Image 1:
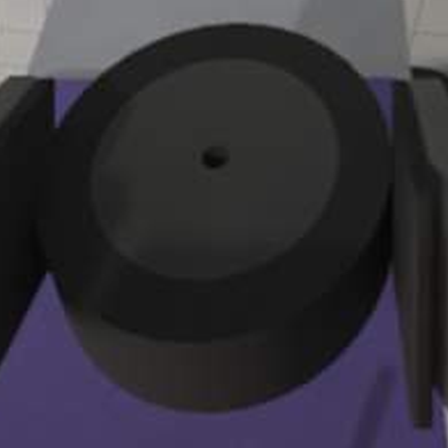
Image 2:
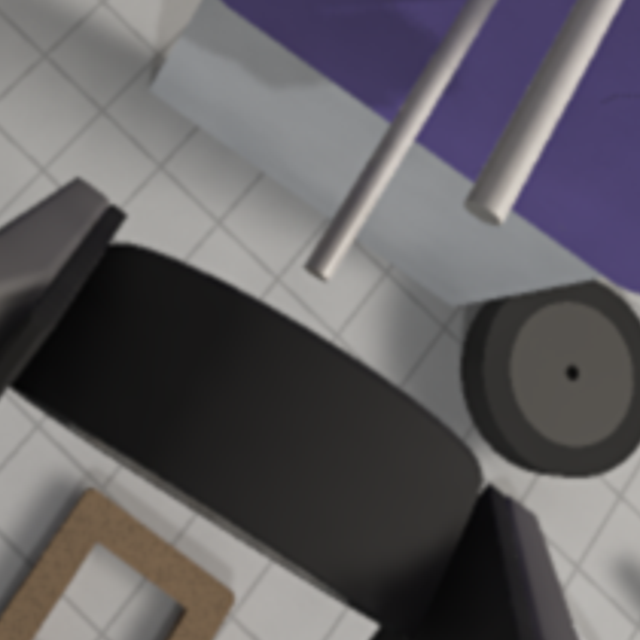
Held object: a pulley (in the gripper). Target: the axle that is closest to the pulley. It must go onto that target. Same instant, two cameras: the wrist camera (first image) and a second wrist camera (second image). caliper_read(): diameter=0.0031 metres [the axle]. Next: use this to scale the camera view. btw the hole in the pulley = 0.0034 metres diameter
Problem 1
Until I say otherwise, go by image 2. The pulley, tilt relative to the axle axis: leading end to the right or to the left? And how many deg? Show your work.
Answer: Leading end at (288, 358)
10 mm back along its center line: (234, 457)
If it were straight, that would be at (230, 455)
The difference has a component of 4.4 px to the right
At about 10.78 px/mm, that's 4.4 / 10.78 = 0.4 mm
Its tail end leans asin(0.4 / 10) = 2° that way, so its leading end points to the left
Answer: left, 2°
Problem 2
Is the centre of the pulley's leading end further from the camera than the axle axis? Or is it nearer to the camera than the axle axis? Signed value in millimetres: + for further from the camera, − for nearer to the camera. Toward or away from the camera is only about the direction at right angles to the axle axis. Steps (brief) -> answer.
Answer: Image 2: leading end at (288, 358), axle at (315, 273)
Image 1: leading end at (229, 231), axle at (244, 234)
Let g be the gap along the axis, d the offset away from image 2's camera, and s the offset to the right in image 2
s ≈ 2.0 mm
In image 2 it looks 8.1 mm out along the axis: 0.98 g + 0.21 d = 8.1
In image 1 it looks 0.6 mm out along the axis: 0.54 g + 0.84 d = 0.6
Solving: g = 9.4 mm, d = -5.3 mm
Answer: -5.3
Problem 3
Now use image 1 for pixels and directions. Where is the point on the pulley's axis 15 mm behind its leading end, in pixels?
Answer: (215, 157)
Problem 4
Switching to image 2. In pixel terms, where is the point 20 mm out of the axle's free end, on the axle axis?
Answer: (207, 452)
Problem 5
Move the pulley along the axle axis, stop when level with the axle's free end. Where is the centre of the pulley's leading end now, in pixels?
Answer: (338, 275)
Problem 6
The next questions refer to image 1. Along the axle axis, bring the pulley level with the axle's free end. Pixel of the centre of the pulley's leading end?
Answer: (233, 272)
